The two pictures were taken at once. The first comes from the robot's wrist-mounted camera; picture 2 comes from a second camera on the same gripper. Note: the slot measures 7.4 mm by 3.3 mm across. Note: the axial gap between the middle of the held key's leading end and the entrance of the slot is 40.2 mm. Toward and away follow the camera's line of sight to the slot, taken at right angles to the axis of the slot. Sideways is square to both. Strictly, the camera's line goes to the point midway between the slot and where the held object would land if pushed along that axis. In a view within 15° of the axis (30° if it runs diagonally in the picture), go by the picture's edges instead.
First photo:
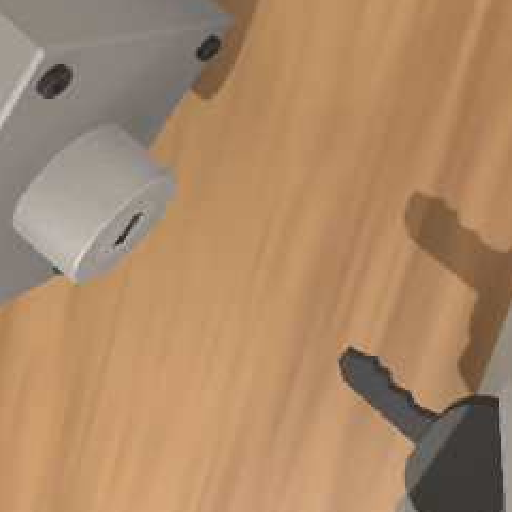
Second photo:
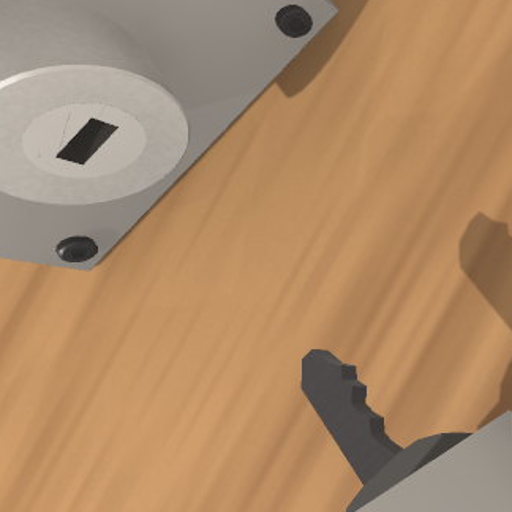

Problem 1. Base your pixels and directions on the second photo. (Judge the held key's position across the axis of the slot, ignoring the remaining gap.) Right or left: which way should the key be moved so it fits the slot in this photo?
left
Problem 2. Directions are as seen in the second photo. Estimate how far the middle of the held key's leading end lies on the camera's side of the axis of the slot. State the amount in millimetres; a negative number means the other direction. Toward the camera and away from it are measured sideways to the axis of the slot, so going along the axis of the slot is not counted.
-5
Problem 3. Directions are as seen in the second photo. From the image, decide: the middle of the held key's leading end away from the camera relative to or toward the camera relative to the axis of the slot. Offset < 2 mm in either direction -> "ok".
Away
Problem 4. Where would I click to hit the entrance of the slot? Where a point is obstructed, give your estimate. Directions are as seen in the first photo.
(127, 229)
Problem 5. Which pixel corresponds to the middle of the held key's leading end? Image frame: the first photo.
(343, 352)
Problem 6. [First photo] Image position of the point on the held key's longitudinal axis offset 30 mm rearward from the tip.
(480, 473)
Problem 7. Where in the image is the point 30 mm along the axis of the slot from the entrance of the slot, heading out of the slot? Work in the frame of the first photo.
(263, 350)
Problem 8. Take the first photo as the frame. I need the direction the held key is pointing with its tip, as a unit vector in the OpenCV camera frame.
[-0.76, -0.63, 0.12]
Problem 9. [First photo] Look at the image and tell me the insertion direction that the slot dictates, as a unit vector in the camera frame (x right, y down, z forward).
[-0.76, -0.64, 0.11]
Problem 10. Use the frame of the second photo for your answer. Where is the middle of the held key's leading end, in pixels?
(315, 354)
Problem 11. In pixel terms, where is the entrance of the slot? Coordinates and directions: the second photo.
(87, 141)
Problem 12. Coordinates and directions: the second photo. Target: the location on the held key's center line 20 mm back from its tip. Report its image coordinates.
(395, 475)
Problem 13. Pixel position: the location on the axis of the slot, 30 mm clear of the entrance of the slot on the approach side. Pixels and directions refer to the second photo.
(190, 308)
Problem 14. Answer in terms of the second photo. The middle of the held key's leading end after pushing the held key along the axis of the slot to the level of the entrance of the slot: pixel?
(176, 147)
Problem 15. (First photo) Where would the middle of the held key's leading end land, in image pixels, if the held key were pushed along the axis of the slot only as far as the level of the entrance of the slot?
(168, 199)
